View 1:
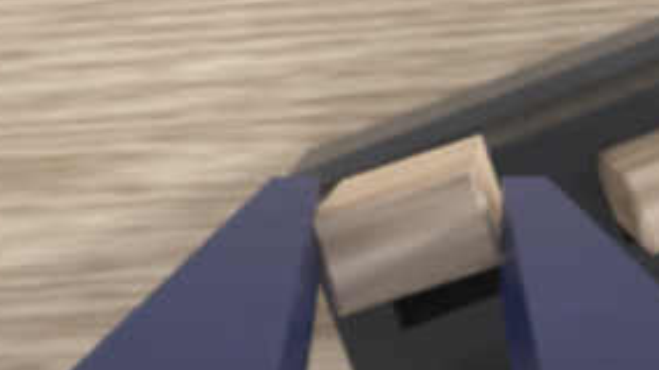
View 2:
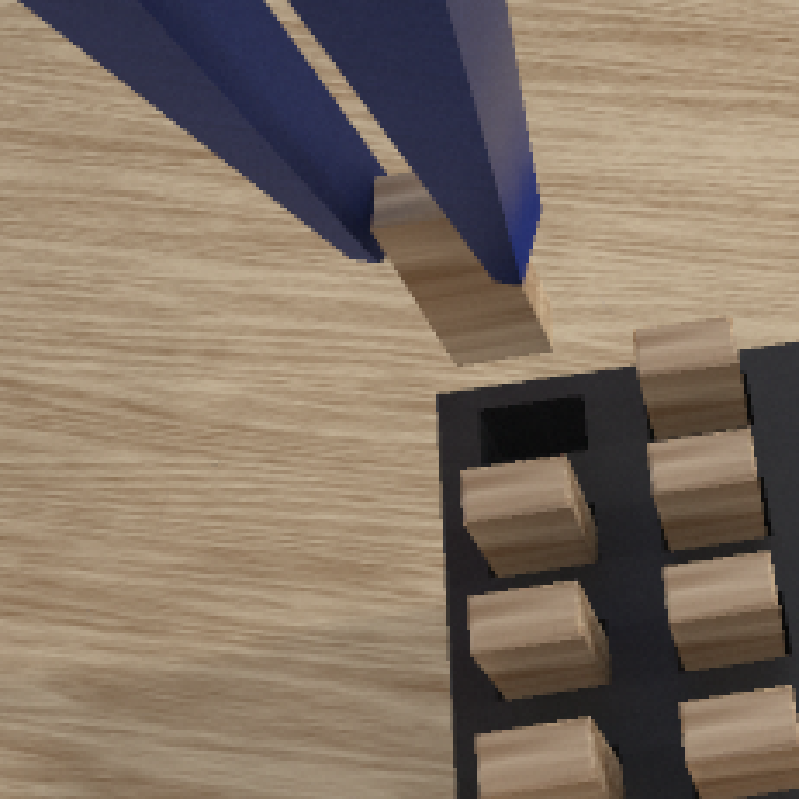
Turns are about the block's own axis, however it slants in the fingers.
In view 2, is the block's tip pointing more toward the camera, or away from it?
away
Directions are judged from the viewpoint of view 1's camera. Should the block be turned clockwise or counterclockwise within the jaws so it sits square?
clockwise
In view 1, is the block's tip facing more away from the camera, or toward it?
away
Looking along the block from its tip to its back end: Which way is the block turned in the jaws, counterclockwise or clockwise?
clockwise
